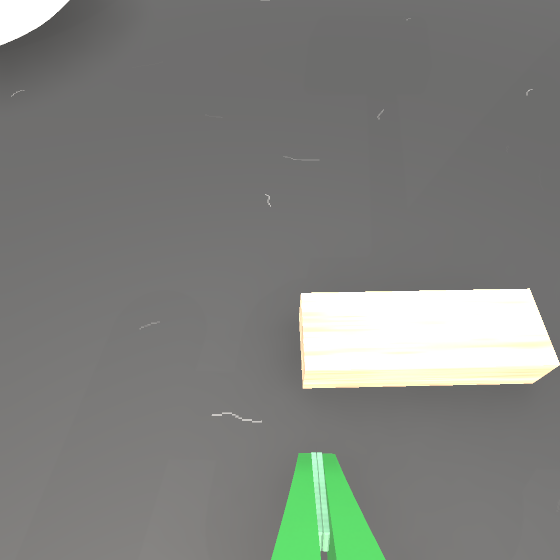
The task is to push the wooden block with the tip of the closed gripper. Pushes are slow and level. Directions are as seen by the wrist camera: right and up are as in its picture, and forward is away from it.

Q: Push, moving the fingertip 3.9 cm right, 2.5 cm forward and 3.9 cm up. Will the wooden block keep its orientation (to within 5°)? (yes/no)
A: no

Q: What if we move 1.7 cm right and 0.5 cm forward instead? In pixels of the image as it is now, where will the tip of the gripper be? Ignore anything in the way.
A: [372, 453]

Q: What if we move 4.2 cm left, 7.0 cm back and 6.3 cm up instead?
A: [27, 192]
